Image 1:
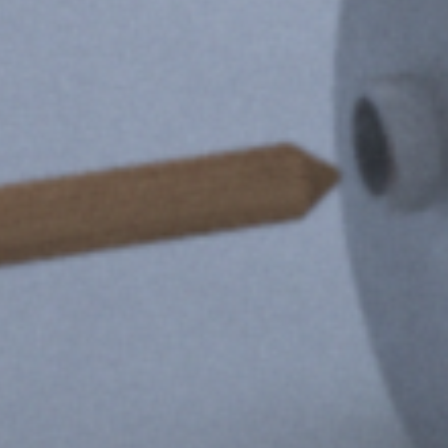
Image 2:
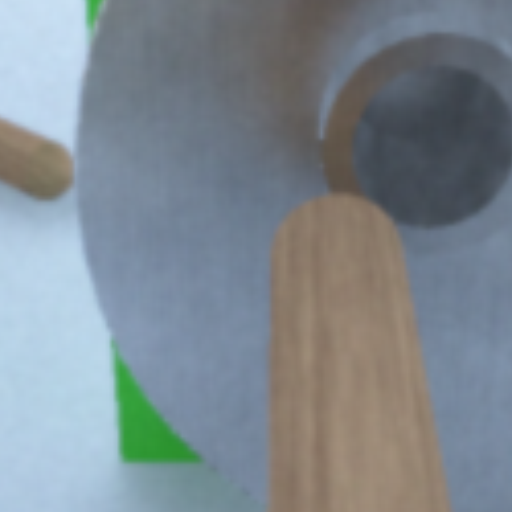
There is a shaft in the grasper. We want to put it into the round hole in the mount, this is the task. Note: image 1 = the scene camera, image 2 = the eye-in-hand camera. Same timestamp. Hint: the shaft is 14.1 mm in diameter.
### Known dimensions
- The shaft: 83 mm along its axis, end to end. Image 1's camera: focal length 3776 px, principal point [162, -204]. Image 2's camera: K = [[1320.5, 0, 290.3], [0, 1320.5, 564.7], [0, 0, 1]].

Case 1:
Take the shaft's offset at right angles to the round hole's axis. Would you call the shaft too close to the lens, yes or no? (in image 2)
No

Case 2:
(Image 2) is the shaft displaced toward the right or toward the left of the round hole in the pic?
toward the left
